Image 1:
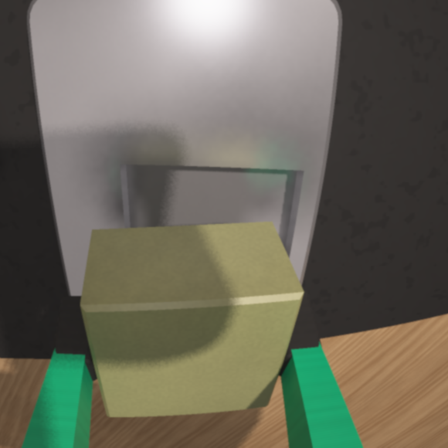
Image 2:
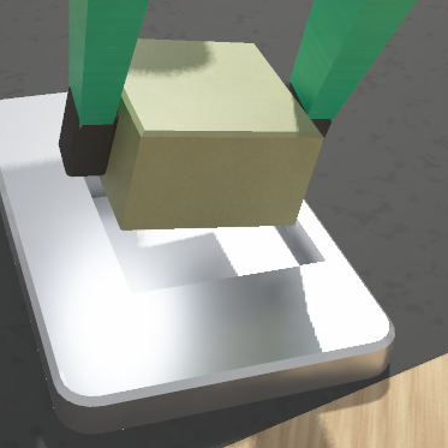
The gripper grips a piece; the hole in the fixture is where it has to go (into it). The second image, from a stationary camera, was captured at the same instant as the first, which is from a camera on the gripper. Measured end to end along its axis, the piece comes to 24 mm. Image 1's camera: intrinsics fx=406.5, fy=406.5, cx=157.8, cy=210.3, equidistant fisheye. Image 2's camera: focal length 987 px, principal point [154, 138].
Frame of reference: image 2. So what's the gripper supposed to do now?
Tilt the piece's back end 9° to the left, pivoting on its leading end. Move the piece 4.4 mm to the right and 5.2 mm further from the camera. Then guide it straight in.
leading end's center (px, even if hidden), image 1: [182, 289]
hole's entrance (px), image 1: [208, 244]
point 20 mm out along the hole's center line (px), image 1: [207, 295]
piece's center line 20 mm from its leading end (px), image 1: [190, 356]
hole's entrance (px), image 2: [198, 216]
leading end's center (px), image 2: [181, 175]
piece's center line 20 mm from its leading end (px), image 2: [201, 97]
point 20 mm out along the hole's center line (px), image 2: [203, 143]
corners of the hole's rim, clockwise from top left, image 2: [83, 176], [253, 153], [326, 261], [131, 294]
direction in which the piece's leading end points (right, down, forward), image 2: [-0.19, 0.83, 0.52]
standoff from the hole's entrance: 14.5 mm
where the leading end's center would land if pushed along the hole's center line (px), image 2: [178, 229]
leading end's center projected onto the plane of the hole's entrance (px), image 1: [186, 253]

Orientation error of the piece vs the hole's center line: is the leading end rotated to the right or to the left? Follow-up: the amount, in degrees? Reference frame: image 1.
left, 9°

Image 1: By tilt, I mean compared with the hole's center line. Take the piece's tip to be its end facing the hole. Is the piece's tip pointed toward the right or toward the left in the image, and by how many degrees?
Toward the left, 9°
